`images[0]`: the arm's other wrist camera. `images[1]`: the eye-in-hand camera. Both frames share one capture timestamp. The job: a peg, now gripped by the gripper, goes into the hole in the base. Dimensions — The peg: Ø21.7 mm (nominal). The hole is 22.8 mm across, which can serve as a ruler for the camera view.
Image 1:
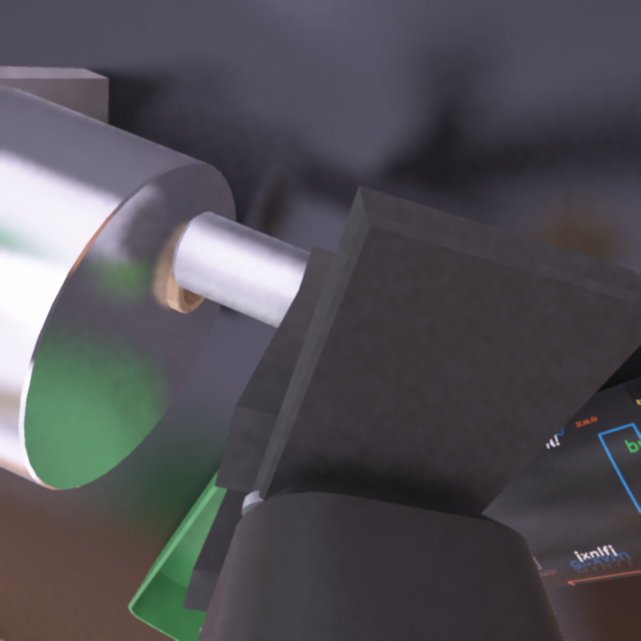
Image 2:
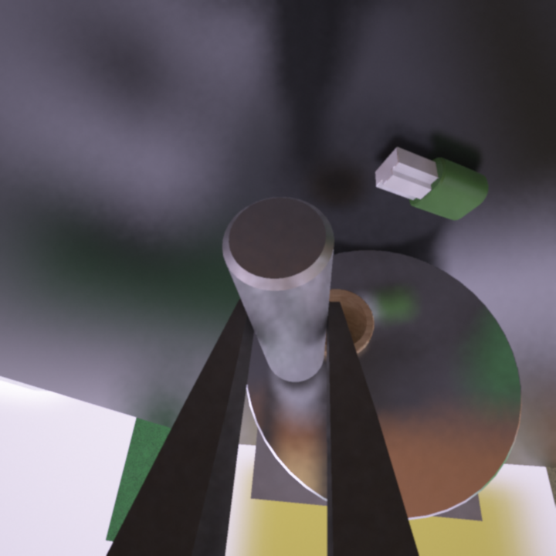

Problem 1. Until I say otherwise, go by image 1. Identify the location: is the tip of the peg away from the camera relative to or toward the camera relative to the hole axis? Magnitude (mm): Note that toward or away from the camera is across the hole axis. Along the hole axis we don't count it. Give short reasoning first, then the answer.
Image 1: tip at [192, 248], hole at [202, 272]
Image 2: tip at [295, 353], hole at [337, 320]
Let g be the gap along the axis, d the offset away from image 1's camera, and s the offset downward in image 1
s ≈ -5.5 mm
In image 1 it looks -4.9 mm out along the axis: 0.94 g + 0.35 d + 0.01 s = -4.9
In image 2 it looks -15.3 mm out along the axis: 0.39 g + 0.85 d - 0.36 s = -15.3
Solving: g = 2.9 mm, d = -21.7 mm
Final answer: 21.7 mm toward
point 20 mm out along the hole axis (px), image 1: [259, 296]
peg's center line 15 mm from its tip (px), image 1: [242, 268]
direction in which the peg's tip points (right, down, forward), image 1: [-0.92, -0.38, 0.08]
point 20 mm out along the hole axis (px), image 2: [341, 298]
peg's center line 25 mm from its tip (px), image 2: [291, 331]
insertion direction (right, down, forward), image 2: [0.08, 0.48, 0.87]
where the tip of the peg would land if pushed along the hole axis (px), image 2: [295, 355]
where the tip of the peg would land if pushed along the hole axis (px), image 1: [182, 244]
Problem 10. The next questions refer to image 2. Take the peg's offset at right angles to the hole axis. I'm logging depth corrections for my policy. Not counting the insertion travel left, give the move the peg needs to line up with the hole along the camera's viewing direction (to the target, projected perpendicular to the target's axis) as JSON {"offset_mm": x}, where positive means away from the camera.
{"offset_mm": 15.7}
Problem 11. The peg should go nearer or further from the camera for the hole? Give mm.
Further, 15.7 mm.
